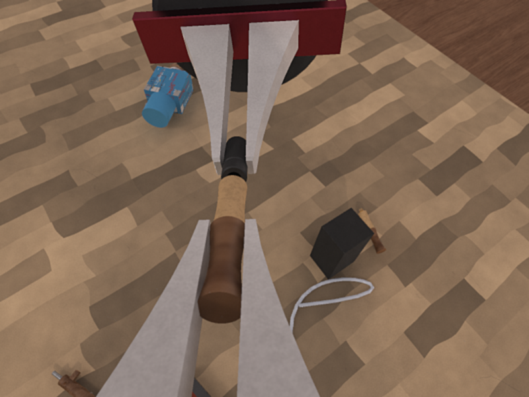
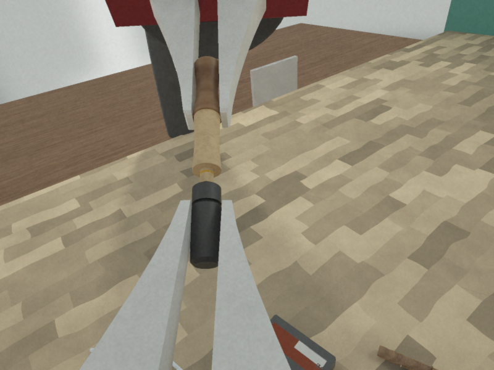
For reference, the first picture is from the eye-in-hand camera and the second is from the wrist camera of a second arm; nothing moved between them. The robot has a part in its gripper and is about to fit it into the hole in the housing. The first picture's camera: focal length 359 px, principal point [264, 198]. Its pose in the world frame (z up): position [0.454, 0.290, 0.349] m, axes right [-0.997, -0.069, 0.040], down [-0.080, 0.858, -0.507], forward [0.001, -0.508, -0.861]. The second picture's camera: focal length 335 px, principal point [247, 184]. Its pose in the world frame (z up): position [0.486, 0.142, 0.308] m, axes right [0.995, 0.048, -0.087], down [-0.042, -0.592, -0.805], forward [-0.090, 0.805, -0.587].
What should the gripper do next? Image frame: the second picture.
It's lined up and straight, so guide it straight in.
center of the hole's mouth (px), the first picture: [234, 177]
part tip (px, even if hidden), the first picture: [233, 179]
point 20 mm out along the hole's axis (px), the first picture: [230, 214]
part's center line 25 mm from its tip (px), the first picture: [228, 228]
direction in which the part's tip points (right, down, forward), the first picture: [-0.02, -0.58, 0.82]
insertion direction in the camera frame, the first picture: [-0.02, -0.58, 0.82]
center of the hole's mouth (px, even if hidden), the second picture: [206, 188]
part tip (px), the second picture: [206, 183]
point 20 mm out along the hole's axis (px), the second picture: [207, 136]
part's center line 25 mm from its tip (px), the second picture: [207, 121]
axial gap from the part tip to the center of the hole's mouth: 1.4 mm
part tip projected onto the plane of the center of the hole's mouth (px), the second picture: [206, 187]
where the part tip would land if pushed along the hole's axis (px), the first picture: [233, 177]
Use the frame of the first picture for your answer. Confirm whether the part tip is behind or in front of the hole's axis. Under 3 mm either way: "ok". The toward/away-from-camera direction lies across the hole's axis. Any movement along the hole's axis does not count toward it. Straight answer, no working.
ok
